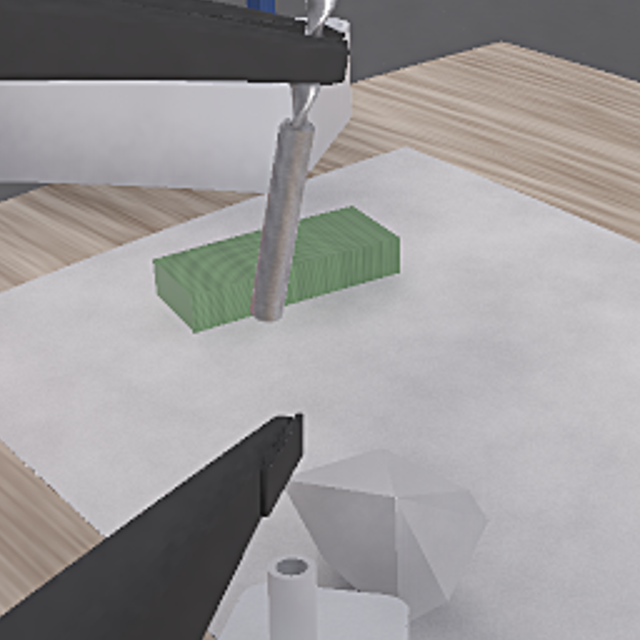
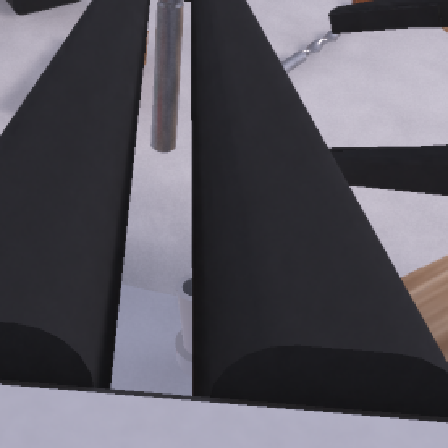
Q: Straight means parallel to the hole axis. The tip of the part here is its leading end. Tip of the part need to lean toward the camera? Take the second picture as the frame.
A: No
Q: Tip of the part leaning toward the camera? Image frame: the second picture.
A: Yes
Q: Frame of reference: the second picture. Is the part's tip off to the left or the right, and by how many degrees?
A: The left, 9°
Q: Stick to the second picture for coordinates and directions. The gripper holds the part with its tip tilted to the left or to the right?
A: The tip is tilted to the left.
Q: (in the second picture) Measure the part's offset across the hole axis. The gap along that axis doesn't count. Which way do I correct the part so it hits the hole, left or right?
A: right
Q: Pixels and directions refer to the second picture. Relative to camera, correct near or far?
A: Far
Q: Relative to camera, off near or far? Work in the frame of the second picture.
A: Near
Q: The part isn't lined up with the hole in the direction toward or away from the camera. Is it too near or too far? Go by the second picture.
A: Too near
